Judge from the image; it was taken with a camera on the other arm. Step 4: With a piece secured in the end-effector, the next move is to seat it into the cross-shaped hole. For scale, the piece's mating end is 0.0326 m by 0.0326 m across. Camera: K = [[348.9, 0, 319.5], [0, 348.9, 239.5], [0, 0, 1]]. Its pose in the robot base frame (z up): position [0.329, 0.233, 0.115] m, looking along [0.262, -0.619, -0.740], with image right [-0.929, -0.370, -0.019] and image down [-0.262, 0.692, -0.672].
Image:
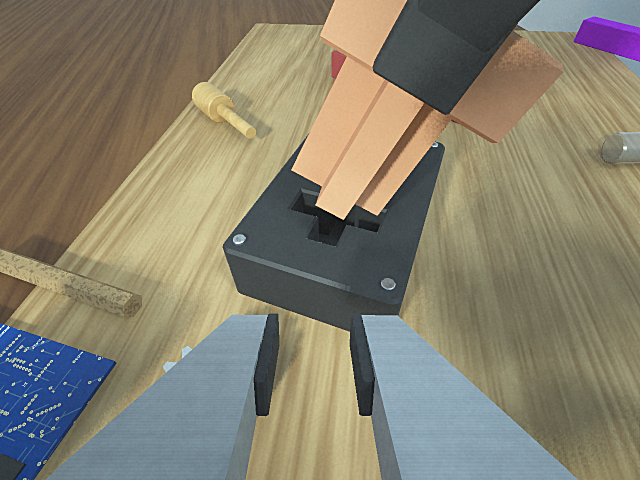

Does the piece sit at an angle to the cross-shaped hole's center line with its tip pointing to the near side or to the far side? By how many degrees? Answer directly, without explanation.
5 degrees to the near side
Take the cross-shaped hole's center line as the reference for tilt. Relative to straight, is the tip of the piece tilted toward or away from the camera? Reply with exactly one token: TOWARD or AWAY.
TOWARD
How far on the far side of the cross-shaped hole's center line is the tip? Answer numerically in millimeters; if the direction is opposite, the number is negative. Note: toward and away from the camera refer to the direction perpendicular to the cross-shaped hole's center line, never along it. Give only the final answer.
-2
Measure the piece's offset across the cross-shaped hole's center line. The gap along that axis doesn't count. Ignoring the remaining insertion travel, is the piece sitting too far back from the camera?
No.
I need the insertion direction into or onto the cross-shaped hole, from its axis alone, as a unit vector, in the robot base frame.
[0.00, 0.00, -1.00]
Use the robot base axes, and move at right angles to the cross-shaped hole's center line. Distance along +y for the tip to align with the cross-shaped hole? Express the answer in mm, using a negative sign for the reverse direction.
-2
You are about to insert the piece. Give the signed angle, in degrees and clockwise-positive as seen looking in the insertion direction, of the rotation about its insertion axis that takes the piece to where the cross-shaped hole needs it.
+9°
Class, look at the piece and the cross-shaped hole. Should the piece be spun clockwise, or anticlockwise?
clockwise
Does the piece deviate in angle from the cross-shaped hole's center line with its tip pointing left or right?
Left
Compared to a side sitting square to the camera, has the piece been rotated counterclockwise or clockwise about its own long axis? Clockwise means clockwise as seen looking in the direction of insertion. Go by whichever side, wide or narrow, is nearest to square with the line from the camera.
Counterclockwise
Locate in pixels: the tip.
(337, 185)
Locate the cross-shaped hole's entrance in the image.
(337, 209)
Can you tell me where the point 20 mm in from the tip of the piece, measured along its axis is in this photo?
(367, 137)
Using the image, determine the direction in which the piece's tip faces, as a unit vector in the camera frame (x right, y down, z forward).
[-0.43, 0.65, 0.63]
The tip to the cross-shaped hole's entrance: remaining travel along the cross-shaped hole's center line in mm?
13 mm
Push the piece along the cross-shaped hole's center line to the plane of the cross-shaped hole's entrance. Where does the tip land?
(336, 213)
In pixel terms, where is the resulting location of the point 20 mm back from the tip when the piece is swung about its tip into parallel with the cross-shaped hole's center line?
(338, 133)
